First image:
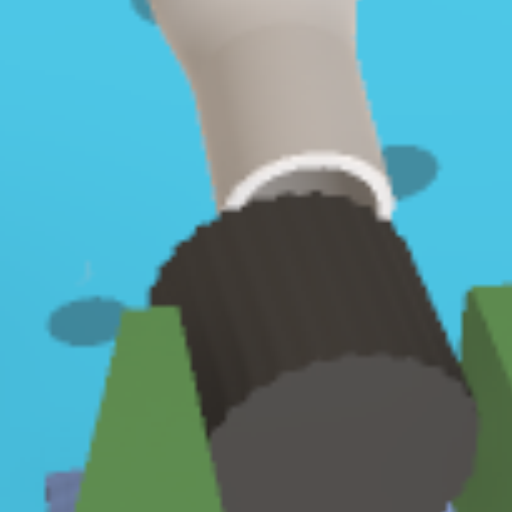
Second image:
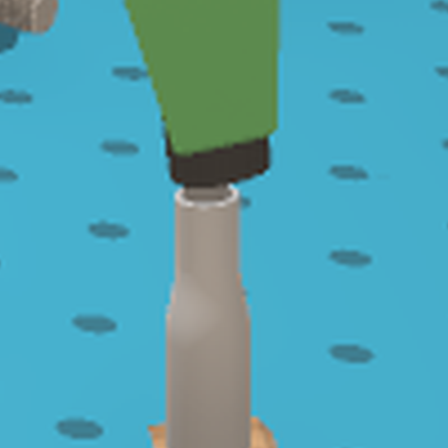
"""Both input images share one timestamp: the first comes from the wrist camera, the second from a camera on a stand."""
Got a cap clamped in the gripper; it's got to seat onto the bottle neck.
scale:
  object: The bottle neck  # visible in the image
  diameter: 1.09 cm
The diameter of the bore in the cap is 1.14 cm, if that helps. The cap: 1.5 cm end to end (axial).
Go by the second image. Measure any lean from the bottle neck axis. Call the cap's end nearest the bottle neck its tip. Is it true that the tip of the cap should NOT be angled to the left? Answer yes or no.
no
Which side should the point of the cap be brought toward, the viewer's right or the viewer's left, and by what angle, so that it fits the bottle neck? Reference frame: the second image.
The viewer's left, 6°
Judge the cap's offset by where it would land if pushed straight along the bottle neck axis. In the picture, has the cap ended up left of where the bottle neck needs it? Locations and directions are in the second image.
No
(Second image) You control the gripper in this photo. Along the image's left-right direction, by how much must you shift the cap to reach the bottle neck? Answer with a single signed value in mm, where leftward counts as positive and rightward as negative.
+2.3 mm
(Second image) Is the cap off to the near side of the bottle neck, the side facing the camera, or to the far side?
near
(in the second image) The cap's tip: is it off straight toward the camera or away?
Toward, by 4°.
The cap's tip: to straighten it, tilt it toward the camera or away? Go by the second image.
Away, by 4°.
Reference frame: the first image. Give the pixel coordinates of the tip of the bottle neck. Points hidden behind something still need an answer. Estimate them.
(307, 217)
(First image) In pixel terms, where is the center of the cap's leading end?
(278, 299)
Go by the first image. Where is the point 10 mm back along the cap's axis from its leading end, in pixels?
(318, 407)
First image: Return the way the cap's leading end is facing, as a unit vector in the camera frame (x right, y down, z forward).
[-0.10, -0.64, 0.76]
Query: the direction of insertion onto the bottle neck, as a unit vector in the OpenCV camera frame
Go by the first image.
[-0.03, -0.72, 0.69]
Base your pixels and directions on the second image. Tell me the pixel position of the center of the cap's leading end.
(220, 170)
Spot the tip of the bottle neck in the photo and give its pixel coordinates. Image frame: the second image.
(207, 193)
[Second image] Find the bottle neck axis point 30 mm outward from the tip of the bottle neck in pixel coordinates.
(205, 21)
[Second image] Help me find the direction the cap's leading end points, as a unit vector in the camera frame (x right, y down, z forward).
[0.19, 0.88, 0.45]
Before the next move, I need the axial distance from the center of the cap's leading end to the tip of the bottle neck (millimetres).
4.8 mm
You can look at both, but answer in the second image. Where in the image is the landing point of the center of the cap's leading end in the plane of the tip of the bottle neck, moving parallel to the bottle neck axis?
(220, 198)
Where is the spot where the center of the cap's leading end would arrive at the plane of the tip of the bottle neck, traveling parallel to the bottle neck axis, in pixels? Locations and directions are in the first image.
(266, 243)
